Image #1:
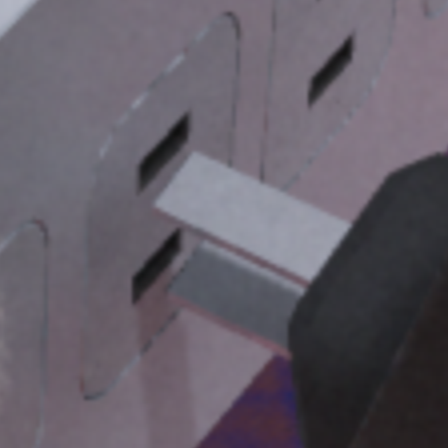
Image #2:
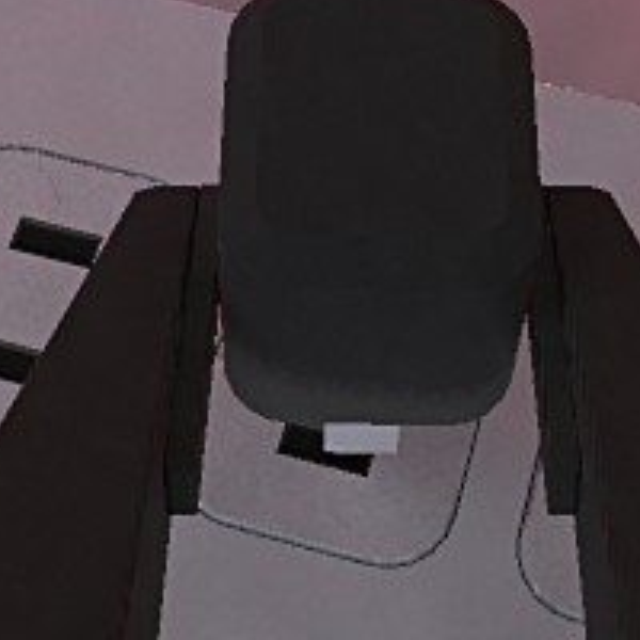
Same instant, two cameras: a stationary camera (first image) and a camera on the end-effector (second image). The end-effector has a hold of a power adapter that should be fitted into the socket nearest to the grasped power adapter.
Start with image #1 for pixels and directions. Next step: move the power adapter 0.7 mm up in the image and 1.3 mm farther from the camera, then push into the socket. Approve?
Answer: Not yet. Swing the power adapter's back end 2° up in the image, pivoting on its tip. Roll it 15° clockwise, as seen from its back end. Then make that move, and slide it straight in.
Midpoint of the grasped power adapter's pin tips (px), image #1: (177, 225)
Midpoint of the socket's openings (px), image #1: (160, 208)
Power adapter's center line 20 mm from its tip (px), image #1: (383, 323)
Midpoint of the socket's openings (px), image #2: (346, 382)
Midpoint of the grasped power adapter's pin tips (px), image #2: (360, 378)
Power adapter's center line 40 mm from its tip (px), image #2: (379, 141)
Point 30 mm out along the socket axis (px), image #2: (343, 217)
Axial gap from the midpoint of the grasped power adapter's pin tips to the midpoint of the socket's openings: 2.5 mm
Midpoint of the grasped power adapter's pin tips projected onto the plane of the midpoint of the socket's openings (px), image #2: (360, 390)
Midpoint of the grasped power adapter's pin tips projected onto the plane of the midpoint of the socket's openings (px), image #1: (152, 214)

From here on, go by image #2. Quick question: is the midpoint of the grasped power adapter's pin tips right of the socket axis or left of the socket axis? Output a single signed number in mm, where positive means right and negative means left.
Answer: 1.2

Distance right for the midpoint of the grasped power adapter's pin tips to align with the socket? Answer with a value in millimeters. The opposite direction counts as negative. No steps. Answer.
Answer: -1.2
